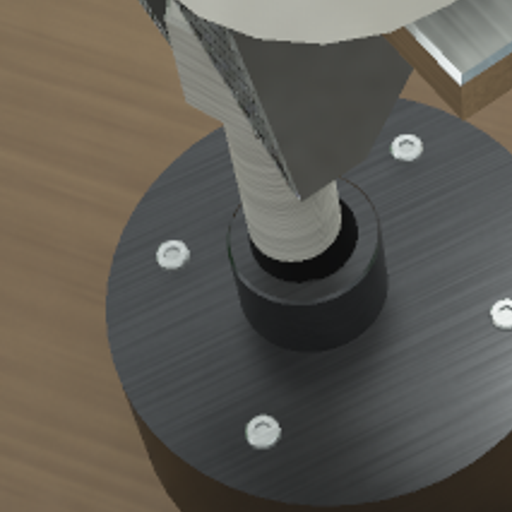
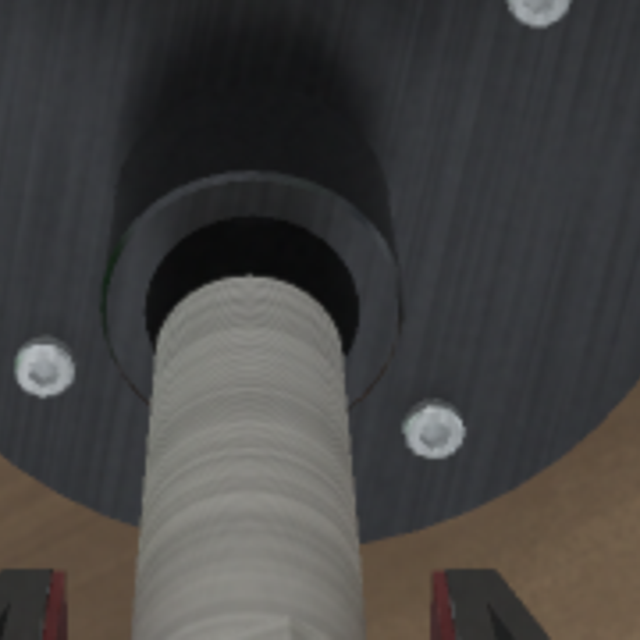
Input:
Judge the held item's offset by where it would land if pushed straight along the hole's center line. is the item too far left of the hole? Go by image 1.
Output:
yes
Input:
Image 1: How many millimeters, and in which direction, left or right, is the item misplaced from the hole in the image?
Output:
0.8 mm, left
